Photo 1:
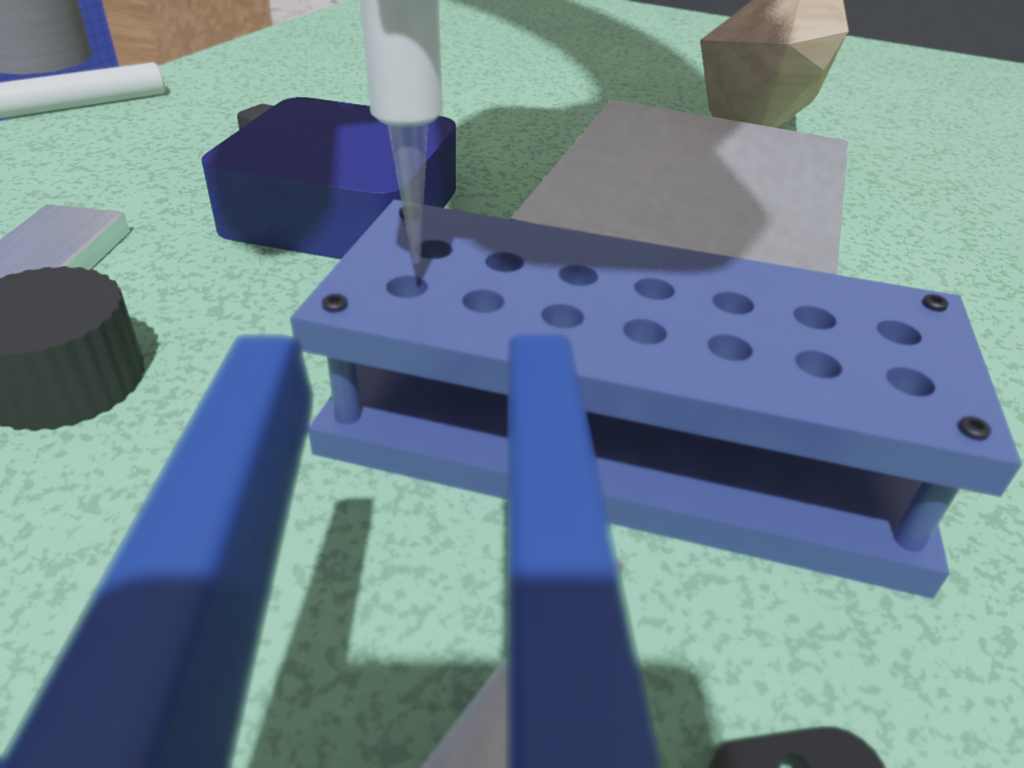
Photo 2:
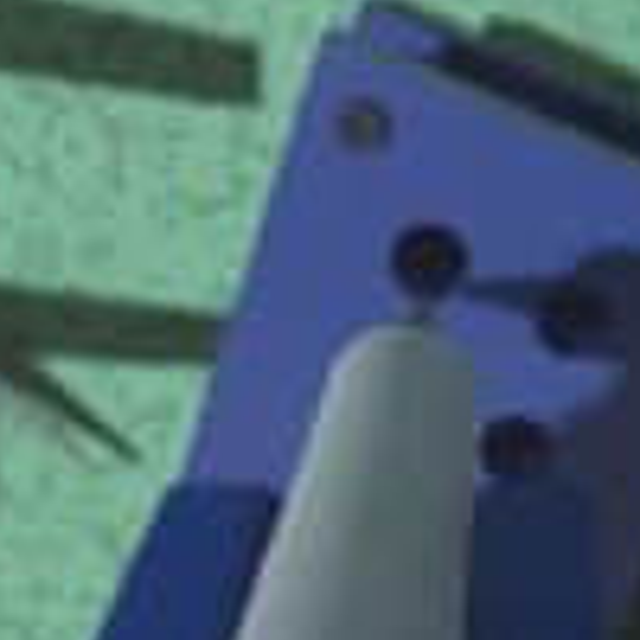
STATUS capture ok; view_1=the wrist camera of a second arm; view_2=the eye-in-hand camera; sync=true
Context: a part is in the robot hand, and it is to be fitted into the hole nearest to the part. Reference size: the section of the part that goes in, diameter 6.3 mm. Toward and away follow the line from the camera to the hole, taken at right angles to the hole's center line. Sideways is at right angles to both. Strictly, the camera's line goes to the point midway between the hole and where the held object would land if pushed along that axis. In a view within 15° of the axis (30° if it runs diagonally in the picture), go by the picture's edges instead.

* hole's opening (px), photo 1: (406, 286)
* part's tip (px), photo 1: (416, 261)
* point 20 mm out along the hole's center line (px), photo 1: (402, 179)
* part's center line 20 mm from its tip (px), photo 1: (409, 147)
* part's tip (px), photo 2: (425, 299)
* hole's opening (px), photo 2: (430, 262)
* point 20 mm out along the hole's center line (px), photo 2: (406, 334)
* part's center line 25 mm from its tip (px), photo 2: (405, 394)
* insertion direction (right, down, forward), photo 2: [0.00, -0.47, 0.88]
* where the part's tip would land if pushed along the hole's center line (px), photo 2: (430, 282)
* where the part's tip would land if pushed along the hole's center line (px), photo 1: (417, 286)

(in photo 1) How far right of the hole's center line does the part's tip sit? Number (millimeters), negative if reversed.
1.8

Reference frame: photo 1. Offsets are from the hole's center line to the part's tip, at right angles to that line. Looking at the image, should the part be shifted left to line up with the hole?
Yes

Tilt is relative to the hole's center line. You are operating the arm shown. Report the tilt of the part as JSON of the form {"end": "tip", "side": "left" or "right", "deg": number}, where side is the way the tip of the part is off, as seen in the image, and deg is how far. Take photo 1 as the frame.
{"end": "tip", "side": "right", "deg": 2}

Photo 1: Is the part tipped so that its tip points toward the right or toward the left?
Its tip points toward the right.

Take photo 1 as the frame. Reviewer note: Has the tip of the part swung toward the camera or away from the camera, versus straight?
The tip has swung 2° toward the camera.

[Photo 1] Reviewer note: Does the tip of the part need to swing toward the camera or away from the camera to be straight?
The tip needs to swing 2° away from the camera.
